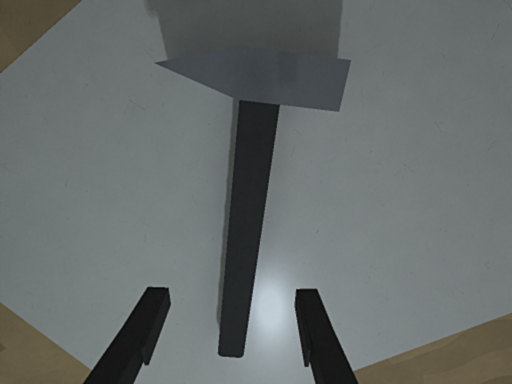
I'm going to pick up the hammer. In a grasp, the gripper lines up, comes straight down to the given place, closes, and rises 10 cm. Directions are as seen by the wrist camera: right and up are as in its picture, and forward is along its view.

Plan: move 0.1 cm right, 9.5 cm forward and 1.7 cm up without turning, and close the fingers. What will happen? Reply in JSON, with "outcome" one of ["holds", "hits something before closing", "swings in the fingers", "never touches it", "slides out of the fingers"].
{"outcome": "swings in the fingers"}

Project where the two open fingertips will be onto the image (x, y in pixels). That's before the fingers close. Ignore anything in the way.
[207, 231] and [279, 232]

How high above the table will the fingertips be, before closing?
1.2 cm

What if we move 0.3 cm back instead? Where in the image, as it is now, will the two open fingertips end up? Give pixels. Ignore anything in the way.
[167, 298] and [296, 299]

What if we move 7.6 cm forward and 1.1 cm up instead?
[201, 243] and [280, 244]

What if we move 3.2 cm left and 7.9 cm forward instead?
[161, 256] and [239, 257]

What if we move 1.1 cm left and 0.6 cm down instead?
[148, 307] and [273, 309]

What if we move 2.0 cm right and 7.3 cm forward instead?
[226, 258] and [307, 259]

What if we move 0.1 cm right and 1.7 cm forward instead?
[181, 283] and [292, 285]

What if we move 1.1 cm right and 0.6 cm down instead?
[192, 308] and [317, 310]

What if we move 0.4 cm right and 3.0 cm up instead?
[178, 234] and [303, 236]
